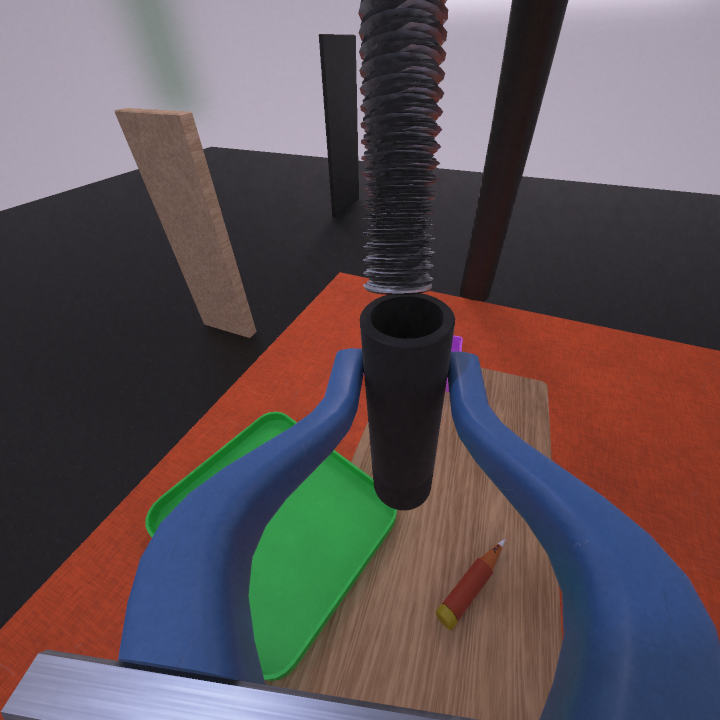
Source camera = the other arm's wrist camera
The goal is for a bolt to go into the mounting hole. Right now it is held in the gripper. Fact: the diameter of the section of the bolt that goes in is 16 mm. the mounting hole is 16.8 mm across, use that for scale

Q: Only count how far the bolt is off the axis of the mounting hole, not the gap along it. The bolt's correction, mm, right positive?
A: 2.1 mm
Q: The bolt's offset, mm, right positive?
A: -2.1 mm
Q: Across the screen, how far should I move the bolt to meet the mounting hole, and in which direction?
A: 2.1 mm to the right
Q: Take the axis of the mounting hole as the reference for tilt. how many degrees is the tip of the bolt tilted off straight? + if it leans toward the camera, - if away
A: +20°
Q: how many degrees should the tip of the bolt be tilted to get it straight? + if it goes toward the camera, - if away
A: -20°
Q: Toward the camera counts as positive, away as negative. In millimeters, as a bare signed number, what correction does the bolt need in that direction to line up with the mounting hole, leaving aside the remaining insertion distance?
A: 4.0
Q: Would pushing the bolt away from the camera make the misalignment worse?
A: Yes
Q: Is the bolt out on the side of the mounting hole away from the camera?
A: Yes
